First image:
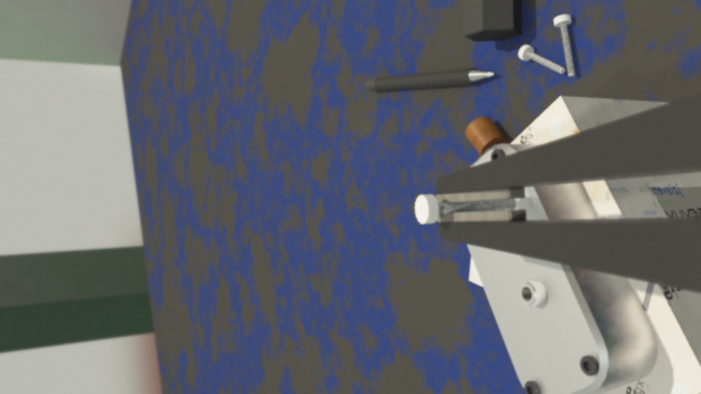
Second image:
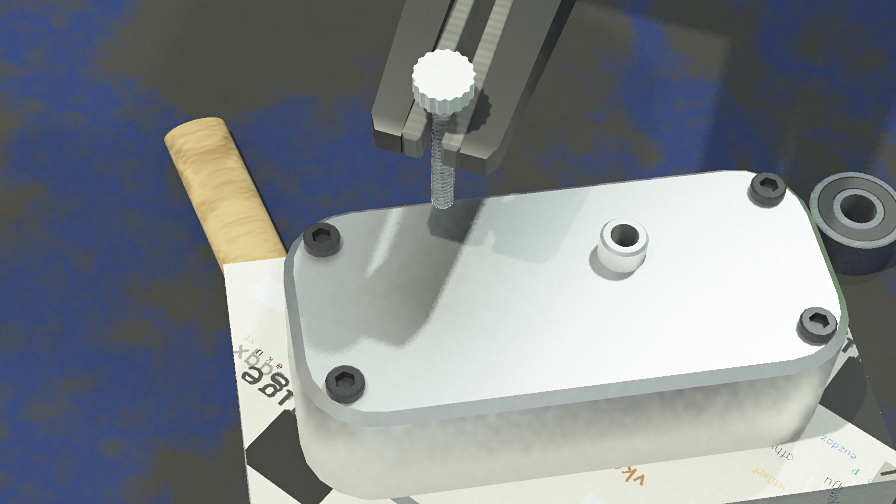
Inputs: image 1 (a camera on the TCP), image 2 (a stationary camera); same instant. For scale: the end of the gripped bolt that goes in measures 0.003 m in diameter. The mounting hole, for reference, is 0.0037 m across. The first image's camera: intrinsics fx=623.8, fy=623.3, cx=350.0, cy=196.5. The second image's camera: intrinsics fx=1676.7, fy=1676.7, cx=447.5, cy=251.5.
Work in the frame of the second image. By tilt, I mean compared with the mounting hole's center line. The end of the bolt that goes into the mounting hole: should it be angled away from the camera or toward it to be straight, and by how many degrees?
Toward the camera, 7.4°
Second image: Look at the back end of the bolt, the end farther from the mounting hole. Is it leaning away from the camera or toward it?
Toward it
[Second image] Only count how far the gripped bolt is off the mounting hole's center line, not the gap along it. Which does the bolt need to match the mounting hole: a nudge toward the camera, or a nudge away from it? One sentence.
It needs a nudge toward the camera.
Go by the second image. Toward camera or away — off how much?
1.6 mm away from the camera.
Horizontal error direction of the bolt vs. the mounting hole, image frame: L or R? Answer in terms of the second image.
L
